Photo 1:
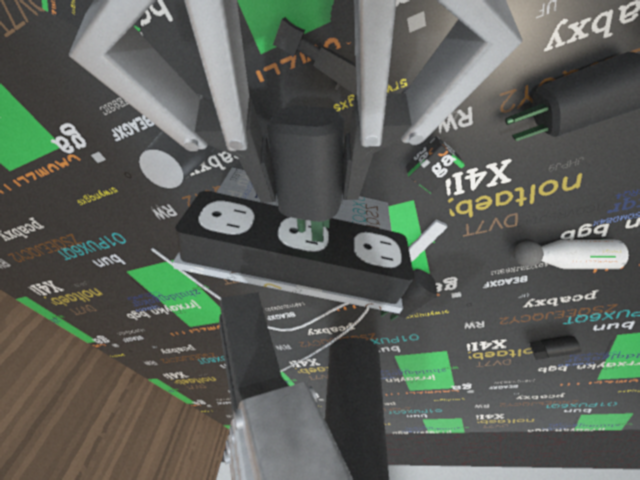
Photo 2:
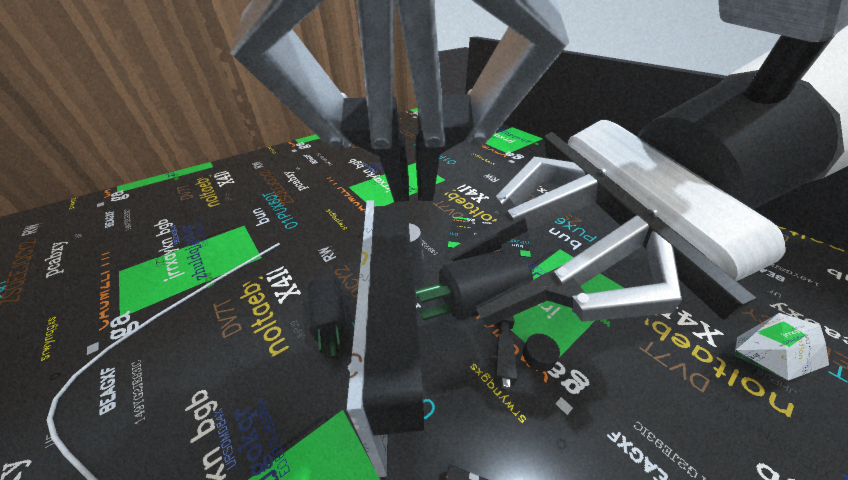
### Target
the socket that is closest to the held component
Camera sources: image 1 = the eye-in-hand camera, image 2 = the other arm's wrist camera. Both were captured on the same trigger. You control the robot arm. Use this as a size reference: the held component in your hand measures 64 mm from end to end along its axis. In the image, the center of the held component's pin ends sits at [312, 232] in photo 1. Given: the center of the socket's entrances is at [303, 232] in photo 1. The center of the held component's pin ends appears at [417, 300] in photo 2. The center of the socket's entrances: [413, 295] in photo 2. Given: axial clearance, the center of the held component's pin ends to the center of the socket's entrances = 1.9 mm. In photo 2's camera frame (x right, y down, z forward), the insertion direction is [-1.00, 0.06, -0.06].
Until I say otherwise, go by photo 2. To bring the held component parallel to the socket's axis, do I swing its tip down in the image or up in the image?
Up
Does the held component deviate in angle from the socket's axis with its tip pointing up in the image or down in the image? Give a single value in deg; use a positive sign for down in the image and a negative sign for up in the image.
10
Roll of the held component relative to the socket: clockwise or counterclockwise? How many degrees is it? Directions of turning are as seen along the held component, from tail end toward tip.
Clockwise, 10°
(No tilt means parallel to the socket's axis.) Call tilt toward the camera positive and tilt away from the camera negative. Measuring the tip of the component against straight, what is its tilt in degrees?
+8°
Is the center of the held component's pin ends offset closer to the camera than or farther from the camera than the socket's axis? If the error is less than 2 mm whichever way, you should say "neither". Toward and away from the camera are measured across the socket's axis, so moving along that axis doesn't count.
Closer
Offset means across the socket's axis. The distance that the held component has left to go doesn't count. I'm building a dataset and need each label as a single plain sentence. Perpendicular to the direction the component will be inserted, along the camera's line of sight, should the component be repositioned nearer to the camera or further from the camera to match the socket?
It should be repositioned further from the camera.
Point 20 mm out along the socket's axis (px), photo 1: [310, 204]
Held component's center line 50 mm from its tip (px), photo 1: [307, 146]
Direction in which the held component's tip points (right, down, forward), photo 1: [0.02, 0.74, 0.67]
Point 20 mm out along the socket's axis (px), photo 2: [449, 292]
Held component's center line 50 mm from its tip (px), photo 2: [499, 278]
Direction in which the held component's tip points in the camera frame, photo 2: [-0.95, 0.21, -0.23]
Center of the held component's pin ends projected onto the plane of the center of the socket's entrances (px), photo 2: [414, 301]
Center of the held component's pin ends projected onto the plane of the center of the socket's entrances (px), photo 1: [311, 234]
